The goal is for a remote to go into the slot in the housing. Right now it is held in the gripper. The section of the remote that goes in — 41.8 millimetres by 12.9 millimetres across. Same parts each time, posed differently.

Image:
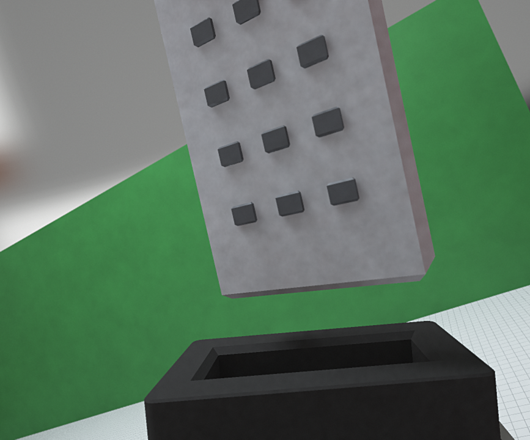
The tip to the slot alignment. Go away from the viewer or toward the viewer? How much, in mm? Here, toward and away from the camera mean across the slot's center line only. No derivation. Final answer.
Away, 0.9 mm

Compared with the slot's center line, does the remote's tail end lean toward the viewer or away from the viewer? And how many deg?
Toward, 1.6 degrees

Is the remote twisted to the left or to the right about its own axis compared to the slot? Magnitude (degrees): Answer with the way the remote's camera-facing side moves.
Left, 26.7 degrees

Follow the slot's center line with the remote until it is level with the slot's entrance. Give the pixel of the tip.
(330, 353)

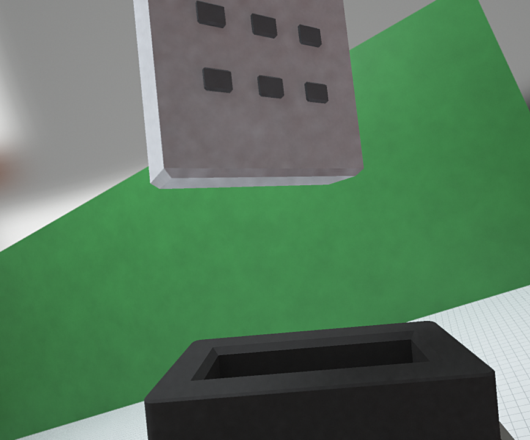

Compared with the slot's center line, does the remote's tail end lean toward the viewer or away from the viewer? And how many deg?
Away, 3.8 degrees

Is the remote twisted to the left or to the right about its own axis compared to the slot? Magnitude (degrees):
Right, 31.8 degrees

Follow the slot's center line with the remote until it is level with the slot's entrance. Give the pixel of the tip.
(281, 355)
